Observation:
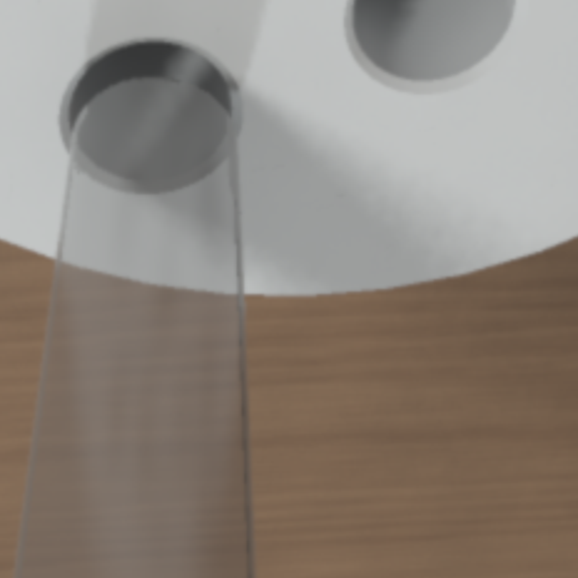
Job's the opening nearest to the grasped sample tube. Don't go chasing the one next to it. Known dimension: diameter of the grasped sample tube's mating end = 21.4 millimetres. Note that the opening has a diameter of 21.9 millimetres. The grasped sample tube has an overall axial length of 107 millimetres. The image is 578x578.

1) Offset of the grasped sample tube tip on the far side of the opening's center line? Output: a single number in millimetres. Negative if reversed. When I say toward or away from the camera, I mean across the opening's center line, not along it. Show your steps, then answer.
Tip at [155, 142], opening at [151, 118]
Gap along the axis ≈ 5.7 mm
Pushed straight in, it lands at [151, 118]
Its miss has a component of 0.2 px farther from the camera
Scale that way ≈ 6.39 px/mm
Offset = 0.2 / 6.39 = 0.0 mm
Answer: 0.0
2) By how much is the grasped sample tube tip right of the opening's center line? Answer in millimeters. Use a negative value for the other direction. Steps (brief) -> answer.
Tip at [155, 142], opening at [151, 118]
Gap along the axis ≈ 5.7 mm
Pushed straight in, it lands at [151, 118]
Its miss has a component of 0.3 px right
Scale that way ≈ 7.55 px/mm
Offset = 0.3 / 7.55 = 0.0 mm
Answer: 0.0
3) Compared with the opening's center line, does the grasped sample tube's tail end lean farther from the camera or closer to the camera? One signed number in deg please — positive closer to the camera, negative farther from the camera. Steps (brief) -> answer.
If it were straight, the grasped sample tube would be seen about 33° from end-on
It's seen about 36° from end-on
Its tail end leans 36 - 33 = 3° farther from the camera, so its tip points closer to the camera
Answer: -3
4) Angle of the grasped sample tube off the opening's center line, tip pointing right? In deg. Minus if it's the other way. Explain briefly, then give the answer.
Tip at [155, 142]
50 mm back along its center line: [141, 442]
If it were straight, that would be at [192, 421]
The difference has a component of 53.3 px left
At about 10.25 px/mm, that's 53.3 / 10.25 = 5.2 mm
Its tail end leans asin(5.2 / 50) = 6° that way, so its tip points right
Answer: 6
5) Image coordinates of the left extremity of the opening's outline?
[69, 129]
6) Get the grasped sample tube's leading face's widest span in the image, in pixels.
149 px
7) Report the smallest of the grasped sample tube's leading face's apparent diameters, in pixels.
120 px
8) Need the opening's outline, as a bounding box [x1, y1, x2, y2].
[68, 46, 233, 186]
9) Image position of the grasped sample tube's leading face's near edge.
[146, 80]
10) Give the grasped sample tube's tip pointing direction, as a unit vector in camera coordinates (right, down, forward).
[-0.01, -0.51, 0.86]
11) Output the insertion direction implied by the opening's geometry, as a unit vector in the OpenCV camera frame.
[-0.11, -0.46, 0.88]
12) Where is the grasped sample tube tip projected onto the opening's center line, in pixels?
[154, 141]
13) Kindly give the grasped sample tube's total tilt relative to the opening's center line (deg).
6°
